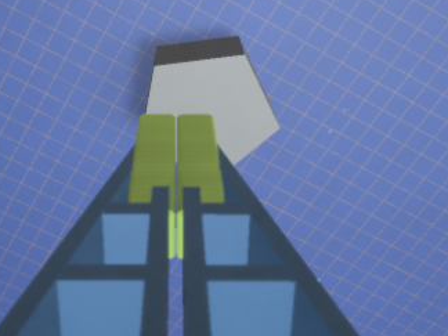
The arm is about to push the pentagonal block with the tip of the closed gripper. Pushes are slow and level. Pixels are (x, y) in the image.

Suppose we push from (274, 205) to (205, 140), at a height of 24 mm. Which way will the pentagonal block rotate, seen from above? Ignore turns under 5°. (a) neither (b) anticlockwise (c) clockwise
c
